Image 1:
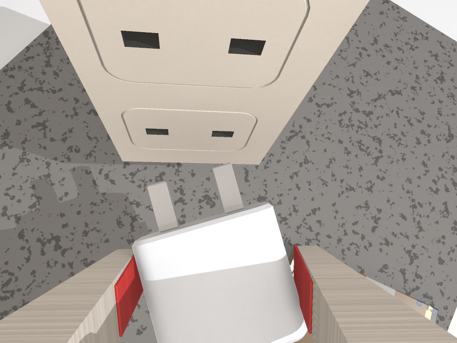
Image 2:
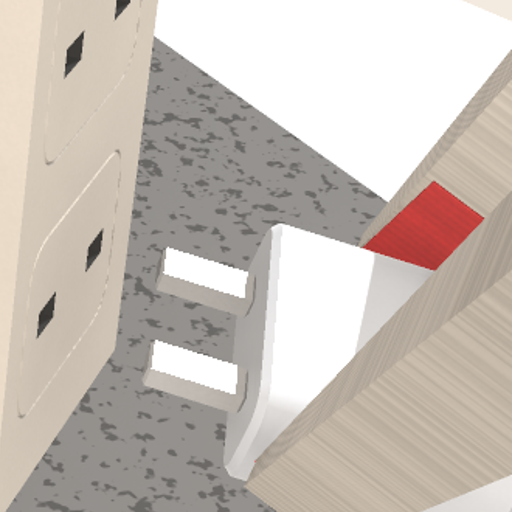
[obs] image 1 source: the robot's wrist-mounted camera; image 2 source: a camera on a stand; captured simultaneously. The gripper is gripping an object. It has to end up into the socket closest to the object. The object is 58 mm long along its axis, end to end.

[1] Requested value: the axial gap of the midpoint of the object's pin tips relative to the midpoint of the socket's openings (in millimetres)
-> 14.1 mm

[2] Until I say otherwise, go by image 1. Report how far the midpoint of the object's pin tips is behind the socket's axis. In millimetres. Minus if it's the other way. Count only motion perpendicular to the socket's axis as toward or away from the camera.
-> 1.4

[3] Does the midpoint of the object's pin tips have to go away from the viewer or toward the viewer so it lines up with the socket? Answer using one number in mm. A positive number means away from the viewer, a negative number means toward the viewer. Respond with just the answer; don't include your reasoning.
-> -1.4

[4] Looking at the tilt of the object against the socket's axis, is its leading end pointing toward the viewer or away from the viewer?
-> toward

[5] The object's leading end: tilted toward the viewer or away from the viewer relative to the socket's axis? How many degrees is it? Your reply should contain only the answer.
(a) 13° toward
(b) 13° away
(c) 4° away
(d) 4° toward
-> a

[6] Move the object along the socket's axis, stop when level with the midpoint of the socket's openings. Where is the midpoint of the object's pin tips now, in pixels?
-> [190, 134]

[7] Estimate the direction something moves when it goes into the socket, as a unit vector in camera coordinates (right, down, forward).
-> [-0.02, -0.96, 0.29]

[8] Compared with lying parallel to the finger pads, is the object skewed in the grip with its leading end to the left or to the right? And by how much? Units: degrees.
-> left, 15°

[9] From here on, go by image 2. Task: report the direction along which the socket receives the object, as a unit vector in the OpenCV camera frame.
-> [-0.89, -0.24, 0.39]

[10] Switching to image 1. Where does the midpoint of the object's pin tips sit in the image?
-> [189, 174]

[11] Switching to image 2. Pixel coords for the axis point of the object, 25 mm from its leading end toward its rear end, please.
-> [303, 360]

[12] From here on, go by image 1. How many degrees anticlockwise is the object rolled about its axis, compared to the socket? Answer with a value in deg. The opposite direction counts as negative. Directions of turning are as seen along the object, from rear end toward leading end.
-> 8

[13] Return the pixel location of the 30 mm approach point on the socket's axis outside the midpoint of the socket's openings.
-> [188, 221]

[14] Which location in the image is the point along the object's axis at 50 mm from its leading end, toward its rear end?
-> [230, 322]

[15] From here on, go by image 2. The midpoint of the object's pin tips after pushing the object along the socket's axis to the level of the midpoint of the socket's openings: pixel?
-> [70, 288]

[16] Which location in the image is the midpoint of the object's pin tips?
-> [152, 313]

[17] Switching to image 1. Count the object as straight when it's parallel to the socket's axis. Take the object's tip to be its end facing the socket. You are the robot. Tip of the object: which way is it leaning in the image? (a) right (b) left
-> b

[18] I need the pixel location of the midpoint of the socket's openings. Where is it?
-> [190, 132]

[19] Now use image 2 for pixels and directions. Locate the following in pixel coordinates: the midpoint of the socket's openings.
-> [70, 281]

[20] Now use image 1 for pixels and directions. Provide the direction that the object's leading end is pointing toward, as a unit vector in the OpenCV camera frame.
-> [-0.27, -0.96, 0.04]
